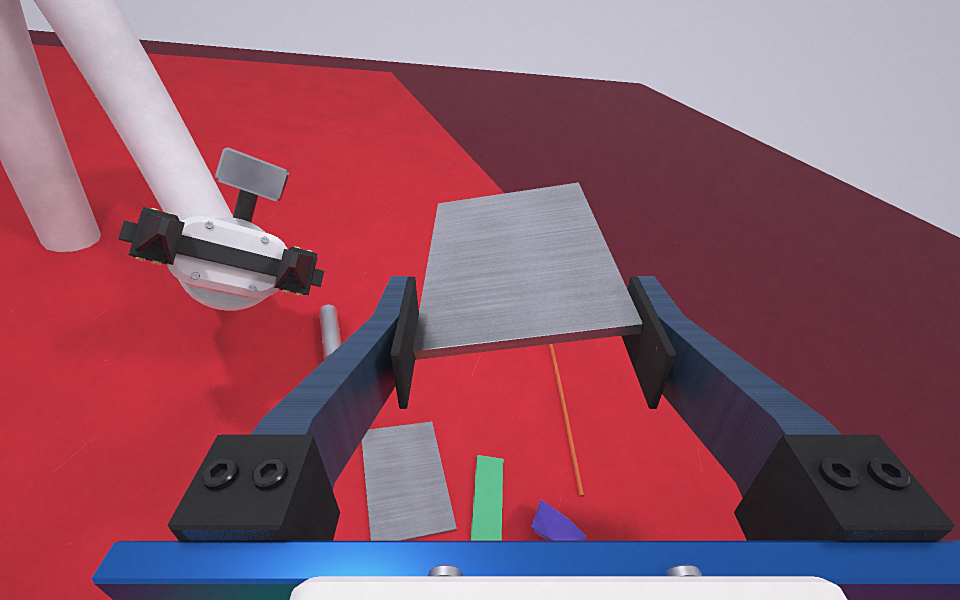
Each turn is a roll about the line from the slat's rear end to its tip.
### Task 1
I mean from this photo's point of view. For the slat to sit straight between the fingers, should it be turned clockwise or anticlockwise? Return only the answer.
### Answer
clockwise
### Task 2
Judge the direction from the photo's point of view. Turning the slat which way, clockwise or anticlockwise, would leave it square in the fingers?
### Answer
clockwise
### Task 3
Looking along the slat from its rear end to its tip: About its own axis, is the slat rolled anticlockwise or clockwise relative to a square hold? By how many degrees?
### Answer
anticlockwise, 9°
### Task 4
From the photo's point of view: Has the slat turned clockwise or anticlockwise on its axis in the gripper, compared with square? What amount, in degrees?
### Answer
anticlockwise, 9°
